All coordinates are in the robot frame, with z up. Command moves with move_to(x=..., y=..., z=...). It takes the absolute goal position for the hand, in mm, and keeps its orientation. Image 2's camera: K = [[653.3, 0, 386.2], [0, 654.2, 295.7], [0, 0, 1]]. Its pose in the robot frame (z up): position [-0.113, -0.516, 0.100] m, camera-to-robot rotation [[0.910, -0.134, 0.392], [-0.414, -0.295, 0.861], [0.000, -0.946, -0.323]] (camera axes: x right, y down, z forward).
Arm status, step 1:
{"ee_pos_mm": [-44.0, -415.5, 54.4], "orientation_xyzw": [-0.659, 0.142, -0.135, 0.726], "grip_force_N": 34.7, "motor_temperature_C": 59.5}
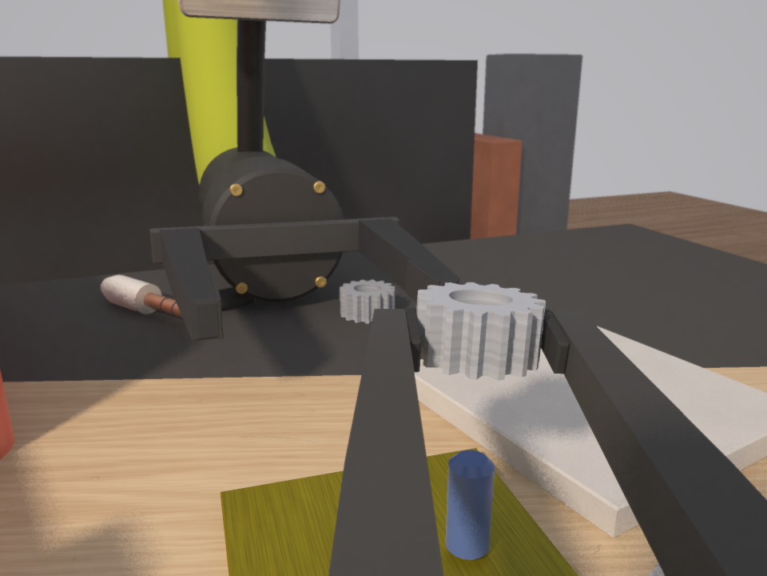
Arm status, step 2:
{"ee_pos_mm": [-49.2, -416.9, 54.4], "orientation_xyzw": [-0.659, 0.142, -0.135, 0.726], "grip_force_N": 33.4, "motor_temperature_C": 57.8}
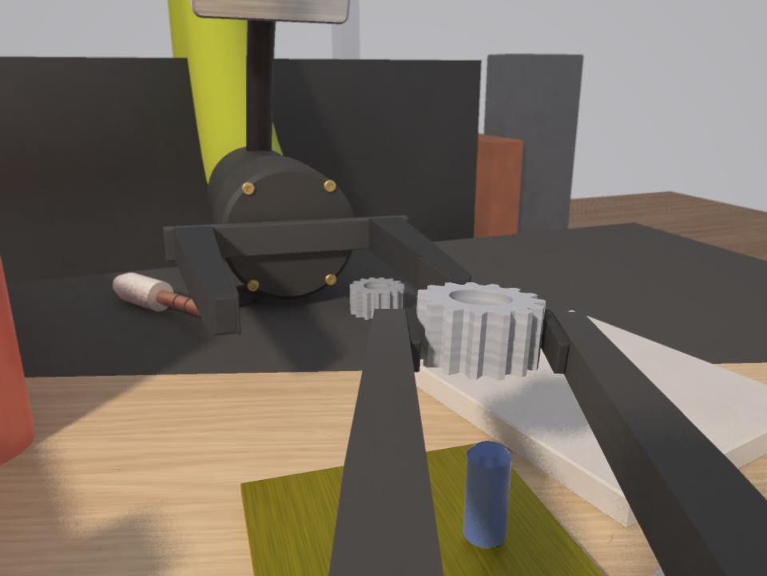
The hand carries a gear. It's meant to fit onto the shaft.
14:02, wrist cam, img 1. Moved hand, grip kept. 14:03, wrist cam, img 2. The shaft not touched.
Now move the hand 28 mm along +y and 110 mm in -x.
move_to(x=-159.2, y=-388.9, z=54.4)

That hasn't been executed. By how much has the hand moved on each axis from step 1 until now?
[-5.2, -1.4, 0.0]

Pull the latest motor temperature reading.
57.8 C
